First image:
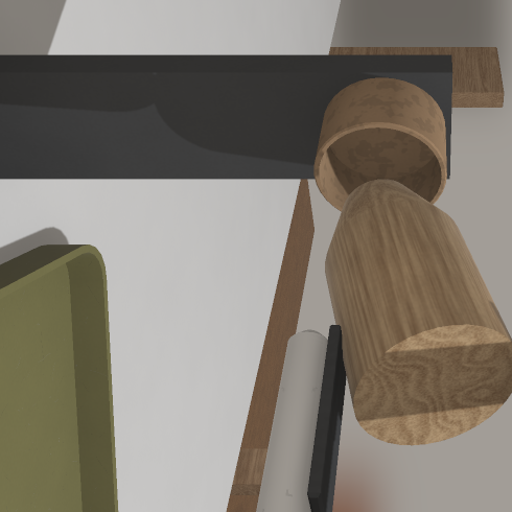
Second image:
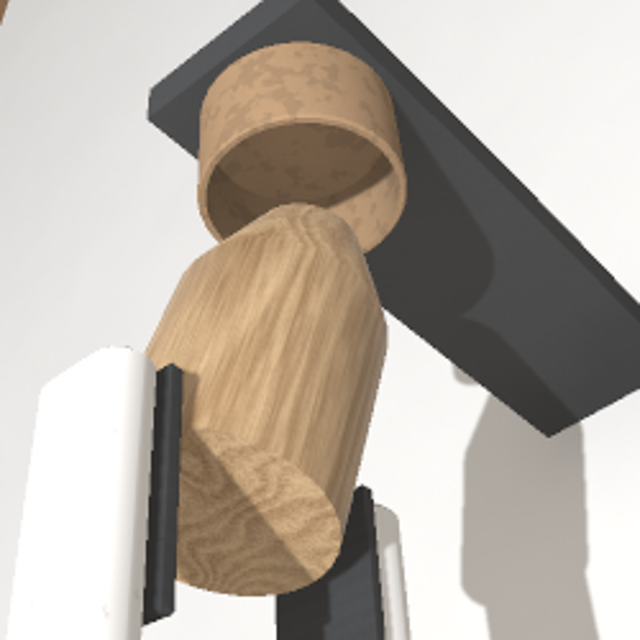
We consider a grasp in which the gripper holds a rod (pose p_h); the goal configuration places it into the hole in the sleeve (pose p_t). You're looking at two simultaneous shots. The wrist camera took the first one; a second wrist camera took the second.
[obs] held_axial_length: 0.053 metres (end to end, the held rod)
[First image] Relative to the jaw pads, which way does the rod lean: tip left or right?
left
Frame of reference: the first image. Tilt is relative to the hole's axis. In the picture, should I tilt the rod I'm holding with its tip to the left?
No
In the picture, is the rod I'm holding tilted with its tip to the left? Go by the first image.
Yes
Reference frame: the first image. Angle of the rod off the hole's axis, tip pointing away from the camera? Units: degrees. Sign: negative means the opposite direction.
8
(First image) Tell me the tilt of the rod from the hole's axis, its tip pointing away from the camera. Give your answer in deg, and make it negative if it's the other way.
8
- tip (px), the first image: (378, 208)
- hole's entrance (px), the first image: (380, 176)
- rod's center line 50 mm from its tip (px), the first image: (434, 375)
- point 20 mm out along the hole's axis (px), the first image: (375, 234)
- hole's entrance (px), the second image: (302, 199)
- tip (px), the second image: (306, 250)
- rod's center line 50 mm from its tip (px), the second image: (217, 500)
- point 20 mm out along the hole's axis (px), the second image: (309, 291)
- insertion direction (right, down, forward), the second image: [0.00, -0.62, 0.79]
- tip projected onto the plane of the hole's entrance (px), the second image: (302, 198)
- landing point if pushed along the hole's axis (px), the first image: (380, 176)
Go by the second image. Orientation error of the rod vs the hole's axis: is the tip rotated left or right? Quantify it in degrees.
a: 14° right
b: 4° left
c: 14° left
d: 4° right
a
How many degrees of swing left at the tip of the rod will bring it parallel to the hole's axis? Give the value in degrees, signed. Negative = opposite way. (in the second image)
14
